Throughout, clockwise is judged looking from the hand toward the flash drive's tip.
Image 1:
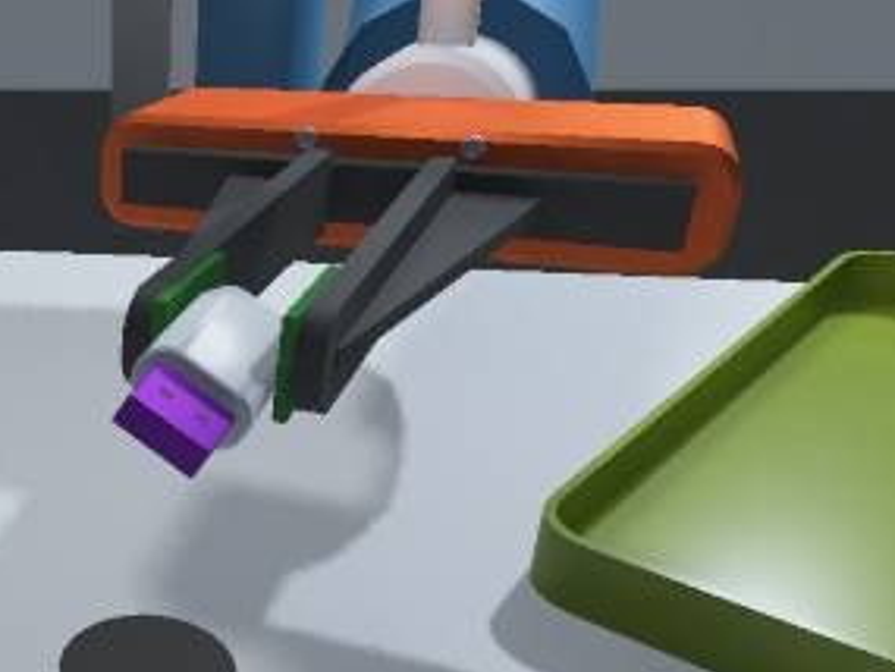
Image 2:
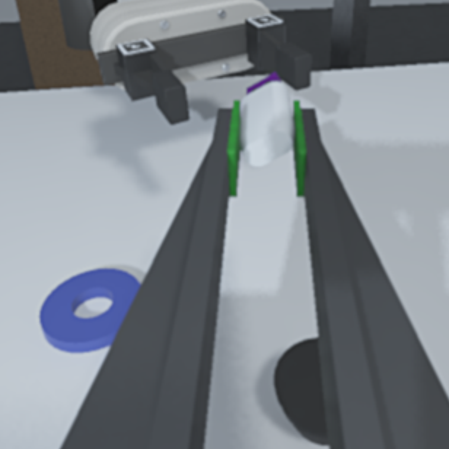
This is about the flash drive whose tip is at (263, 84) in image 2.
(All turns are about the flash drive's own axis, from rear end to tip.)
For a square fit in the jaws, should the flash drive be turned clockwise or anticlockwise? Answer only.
clockwise

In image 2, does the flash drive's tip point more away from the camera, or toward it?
away
